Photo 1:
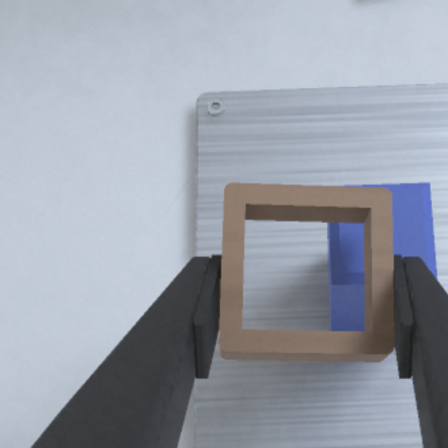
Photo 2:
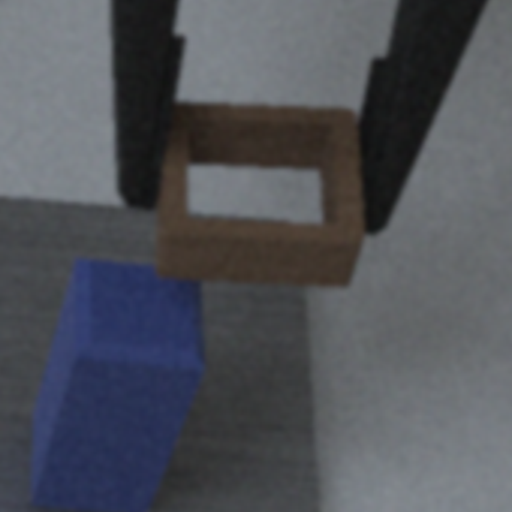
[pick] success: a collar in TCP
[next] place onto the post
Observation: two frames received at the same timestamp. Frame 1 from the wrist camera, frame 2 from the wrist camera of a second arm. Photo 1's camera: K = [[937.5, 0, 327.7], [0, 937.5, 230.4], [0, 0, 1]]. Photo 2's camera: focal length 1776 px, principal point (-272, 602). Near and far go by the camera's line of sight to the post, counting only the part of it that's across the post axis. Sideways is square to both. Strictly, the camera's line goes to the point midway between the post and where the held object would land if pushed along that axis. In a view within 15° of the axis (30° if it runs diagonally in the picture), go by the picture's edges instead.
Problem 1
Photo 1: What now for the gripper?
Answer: Swing the collar's upper end 5.7° left and 2.4° to the far side, pivoting on its bottom. Twist it 2.2° counterclockwise, as seen from its upper end. Shift the collar 15 mm right and 14 mm to the far side. Then slide it straight on.
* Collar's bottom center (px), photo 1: (304, 279)
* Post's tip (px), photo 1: (382, 229)
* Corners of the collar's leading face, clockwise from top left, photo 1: (224, 199), (383, 204), (386, 362), (219, 360)
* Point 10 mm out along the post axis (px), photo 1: (385, 213)
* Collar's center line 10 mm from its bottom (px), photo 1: (308, 267)
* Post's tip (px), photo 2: (141, 304)
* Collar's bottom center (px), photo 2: (250, 216)
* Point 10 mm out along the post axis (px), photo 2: (155, 265)
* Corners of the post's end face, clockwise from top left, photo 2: (89, 260), (192, 269), (195, 350), (89, 341)
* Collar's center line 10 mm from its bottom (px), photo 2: (261, 170)
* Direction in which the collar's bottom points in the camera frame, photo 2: [0.08, 0.55, 0.83]
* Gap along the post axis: 10 mm
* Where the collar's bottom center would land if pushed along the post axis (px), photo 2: (235, 255)
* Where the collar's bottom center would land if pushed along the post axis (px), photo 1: (305, 293)
